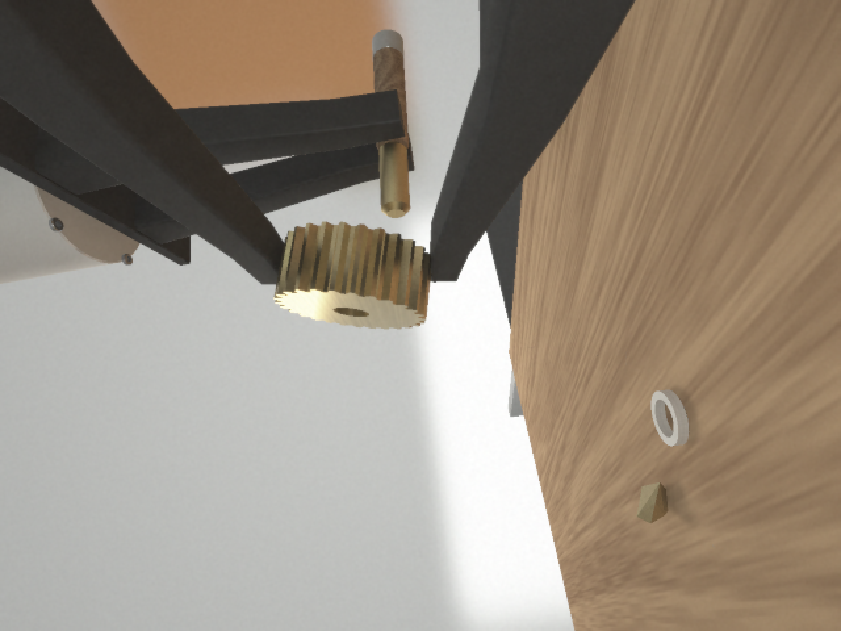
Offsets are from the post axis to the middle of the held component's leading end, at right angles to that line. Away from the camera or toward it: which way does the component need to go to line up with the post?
toward

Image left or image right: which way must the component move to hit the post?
Image right

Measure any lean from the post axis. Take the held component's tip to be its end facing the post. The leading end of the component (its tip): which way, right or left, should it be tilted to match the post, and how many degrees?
Left, 9°

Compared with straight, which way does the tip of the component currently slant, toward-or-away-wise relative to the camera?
Toward the camera
